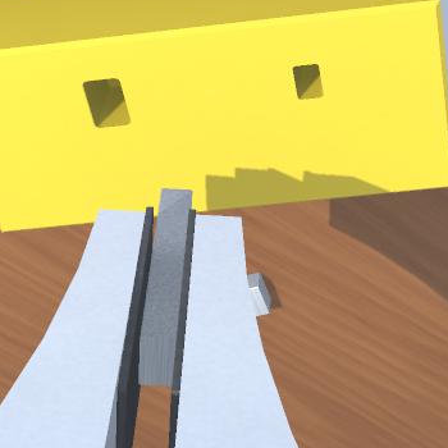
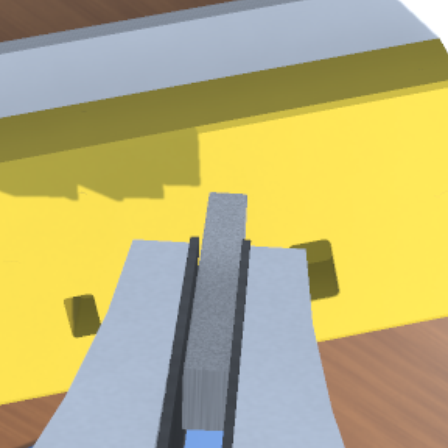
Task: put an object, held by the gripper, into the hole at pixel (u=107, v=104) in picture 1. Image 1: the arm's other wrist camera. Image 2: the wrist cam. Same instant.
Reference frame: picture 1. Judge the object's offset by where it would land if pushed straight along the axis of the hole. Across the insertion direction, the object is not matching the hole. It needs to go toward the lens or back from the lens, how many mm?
Toward the lens, 8.4 mm.

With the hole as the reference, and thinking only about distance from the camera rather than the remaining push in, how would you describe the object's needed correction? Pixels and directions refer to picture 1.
Closer to the camera

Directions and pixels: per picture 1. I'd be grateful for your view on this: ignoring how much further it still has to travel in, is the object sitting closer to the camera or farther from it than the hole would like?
farther

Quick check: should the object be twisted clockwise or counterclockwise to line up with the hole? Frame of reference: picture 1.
counterclockwise

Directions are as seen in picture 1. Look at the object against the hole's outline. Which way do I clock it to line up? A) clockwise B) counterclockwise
B

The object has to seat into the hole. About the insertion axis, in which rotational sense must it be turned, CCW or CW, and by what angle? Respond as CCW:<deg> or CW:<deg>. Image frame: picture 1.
CCW:14

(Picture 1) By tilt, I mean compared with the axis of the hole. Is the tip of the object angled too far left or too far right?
Too far left

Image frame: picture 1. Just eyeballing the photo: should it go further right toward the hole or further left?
It should go further left.

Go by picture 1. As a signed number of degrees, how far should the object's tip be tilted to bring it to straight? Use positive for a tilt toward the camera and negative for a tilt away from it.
+8°

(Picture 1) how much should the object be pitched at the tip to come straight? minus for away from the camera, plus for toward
+8°
